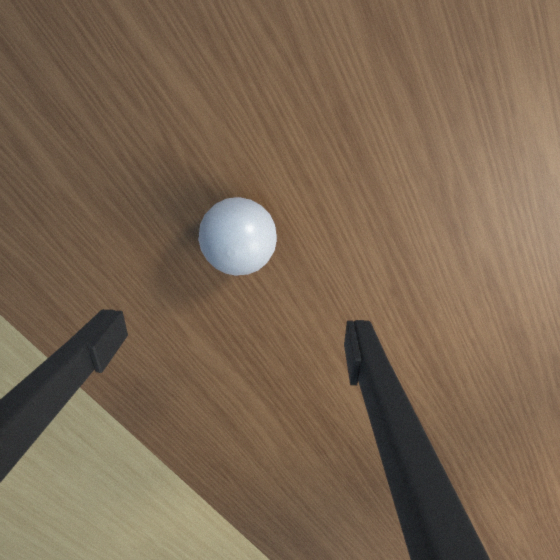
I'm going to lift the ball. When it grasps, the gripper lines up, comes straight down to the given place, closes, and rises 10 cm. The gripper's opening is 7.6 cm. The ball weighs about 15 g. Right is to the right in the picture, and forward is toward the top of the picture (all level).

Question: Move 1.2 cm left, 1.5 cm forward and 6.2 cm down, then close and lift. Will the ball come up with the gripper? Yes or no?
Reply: Yes

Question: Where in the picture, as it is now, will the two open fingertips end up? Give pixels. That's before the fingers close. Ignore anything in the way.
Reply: (152, 221) and (309, 226)

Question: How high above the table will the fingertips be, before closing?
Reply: 1.3 cm
